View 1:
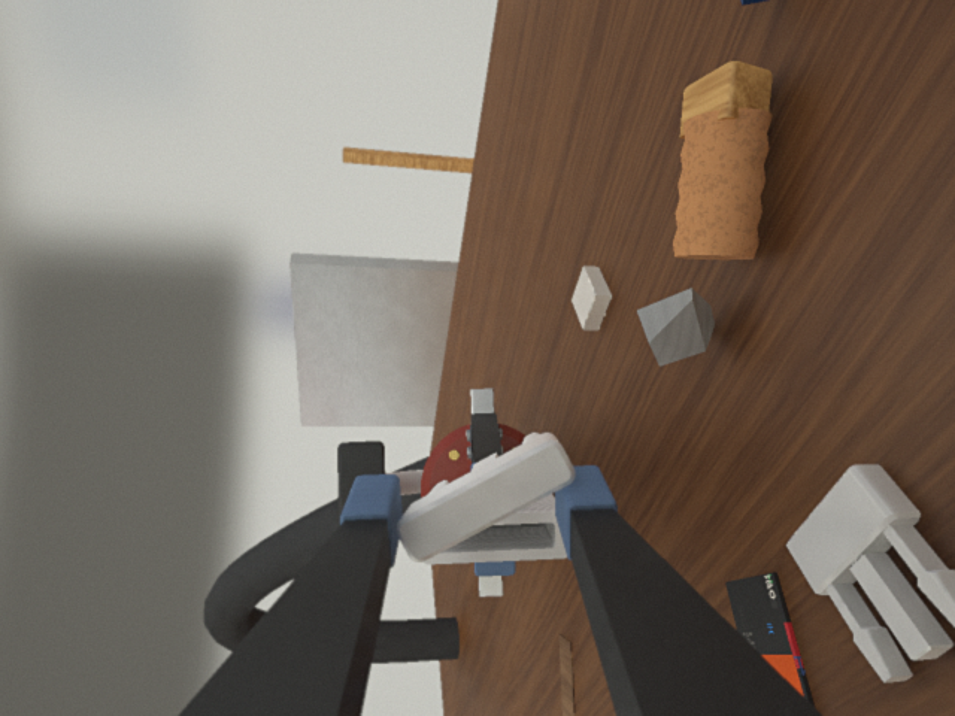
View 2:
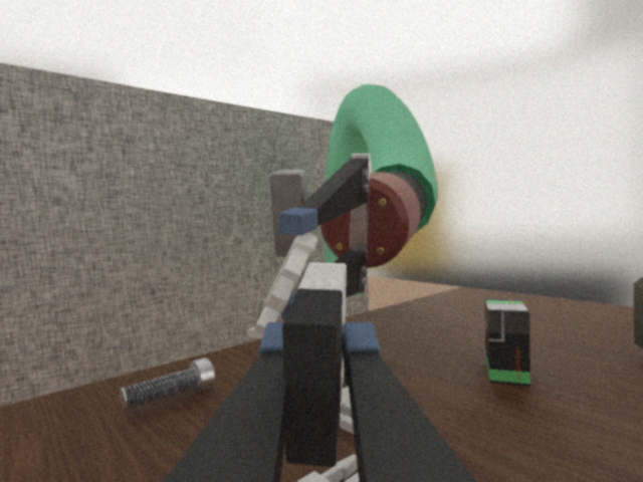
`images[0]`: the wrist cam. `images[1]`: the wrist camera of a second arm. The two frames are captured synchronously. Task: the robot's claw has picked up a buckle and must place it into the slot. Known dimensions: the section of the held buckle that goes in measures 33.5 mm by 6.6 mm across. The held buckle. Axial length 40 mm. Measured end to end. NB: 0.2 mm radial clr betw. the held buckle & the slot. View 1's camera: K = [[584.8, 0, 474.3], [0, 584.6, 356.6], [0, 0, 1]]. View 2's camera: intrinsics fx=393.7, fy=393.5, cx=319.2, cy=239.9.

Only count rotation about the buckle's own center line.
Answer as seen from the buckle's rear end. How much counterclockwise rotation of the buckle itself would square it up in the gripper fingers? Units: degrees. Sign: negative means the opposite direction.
-26
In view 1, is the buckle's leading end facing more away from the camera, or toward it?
Away
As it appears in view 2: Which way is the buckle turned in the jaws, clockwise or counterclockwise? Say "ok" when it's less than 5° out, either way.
Clockwise
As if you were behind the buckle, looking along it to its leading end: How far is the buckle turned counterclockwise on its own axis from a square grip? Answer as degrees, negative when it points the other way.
26
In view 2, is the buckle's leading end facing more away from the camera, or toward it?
Toward
